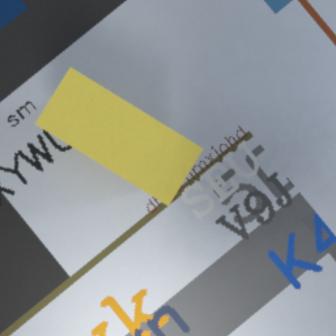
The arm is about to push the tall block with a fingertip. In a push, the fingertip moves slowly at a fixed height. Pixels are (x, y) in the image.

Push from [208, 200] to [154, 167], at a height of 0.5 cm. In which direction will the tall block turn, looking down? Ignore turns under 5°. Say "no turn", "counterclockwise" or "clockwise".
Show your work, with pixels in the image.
In the image, it goes mostly left.
The center of mass is at [116, 140].
The push's line passes through the center of mass.
Pushing left, through the center of mass, slides it with almost no turn.
Answer: no turn
